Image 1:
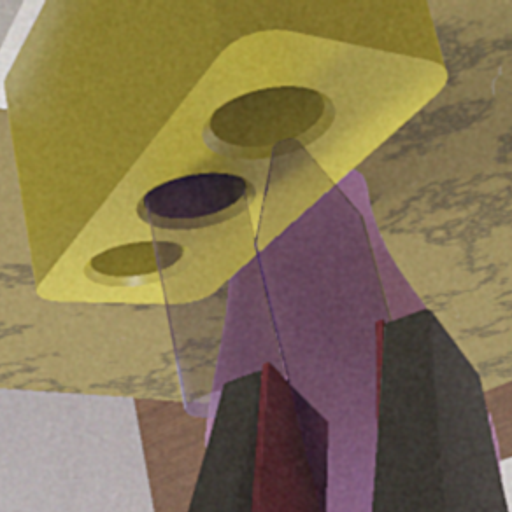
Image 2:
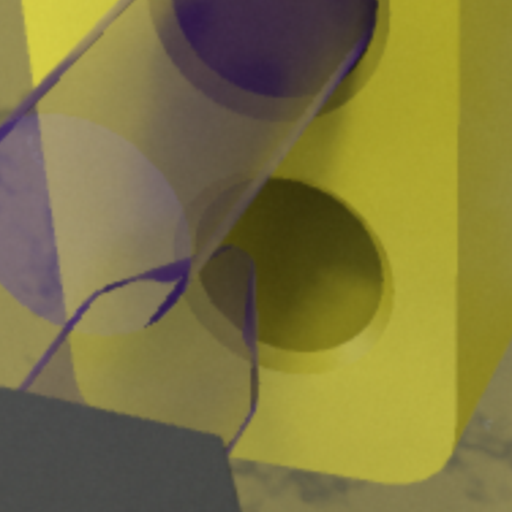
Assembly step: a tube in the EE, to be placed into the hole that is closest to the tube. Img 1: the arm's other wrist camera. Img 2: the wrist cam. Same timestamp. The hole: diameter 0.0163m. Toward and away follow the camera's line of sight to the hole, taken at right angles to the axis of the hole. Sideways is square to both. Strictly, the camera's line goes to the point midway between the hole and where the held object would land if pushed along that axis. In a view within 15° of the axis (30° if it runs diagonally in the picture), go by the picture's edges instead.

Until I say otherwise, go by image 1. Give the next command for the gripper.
Shift the tube 1.7 mm left and 3.3 mm closer to the camera. Then push it straight in.
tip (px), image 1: (286,146)
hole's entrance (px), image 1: (269,124)
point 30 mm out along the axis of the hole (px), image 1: (314,323)
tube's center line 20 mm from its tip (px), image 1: (319,271)
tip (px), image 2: (232,265)
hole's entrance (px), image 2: (280,275)
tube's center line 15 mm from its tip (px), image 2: (158,373)
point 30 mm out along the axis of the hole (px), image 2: (131,492)
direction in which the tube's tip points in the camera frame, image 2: [0.44, -0.66, 0.61]
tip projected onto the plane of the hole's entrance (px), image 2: (241,253)
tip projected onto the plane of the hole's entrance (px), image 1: (283,133)
